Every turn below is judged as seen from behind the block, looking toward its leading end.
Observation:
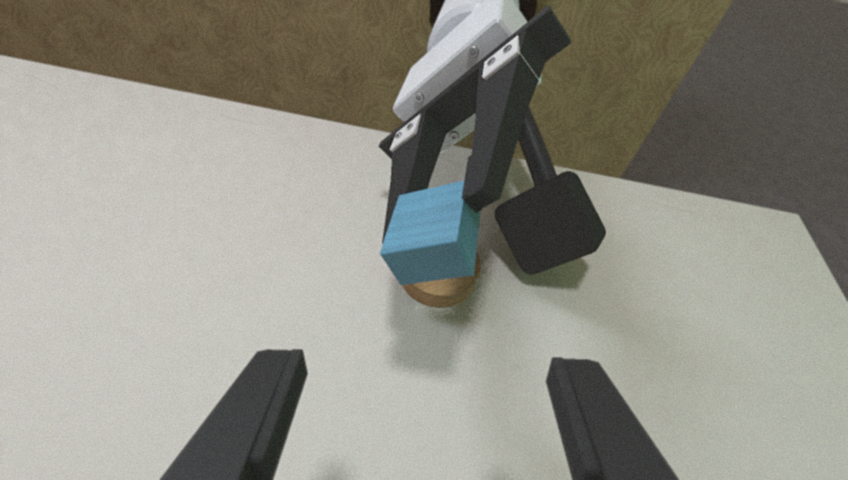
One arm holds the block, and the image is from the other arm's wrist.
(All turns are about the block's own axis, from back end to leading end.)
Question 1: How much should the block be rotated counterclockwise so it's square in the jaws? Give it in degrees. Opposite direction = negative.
-20

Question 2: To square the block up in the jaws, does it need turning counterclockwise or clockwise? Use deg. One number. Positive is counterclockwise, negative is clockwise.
-20
